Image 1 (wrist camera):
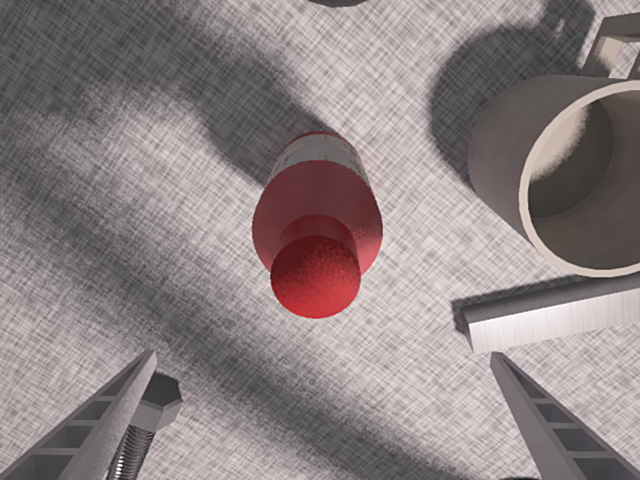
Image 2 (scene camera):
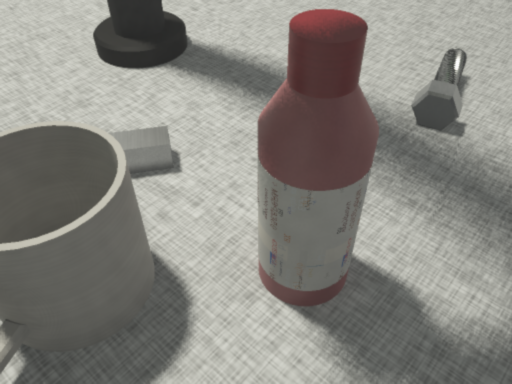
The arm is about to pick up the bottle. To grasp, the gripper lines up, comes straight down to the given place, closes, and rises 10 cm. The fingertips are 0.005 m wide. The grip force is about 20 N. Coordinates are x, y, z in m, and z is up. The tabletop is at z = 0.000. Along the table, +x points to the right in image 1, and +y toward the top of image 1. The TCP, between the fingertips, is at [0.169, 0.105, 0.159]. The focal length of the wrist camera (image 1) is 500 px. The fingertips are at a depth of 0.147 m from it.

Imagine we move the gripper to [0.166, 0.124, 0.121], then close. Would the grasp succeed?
Yes
